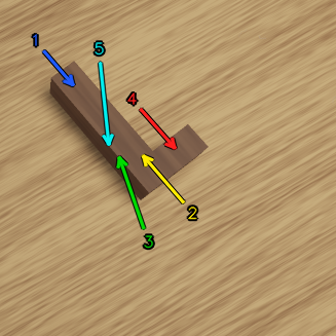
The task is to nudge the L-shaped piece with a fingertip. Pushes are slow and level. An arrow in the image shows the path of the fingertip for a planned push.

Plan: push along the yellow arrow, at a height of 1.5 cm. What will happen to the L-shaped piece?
It slides along with almost no turn.
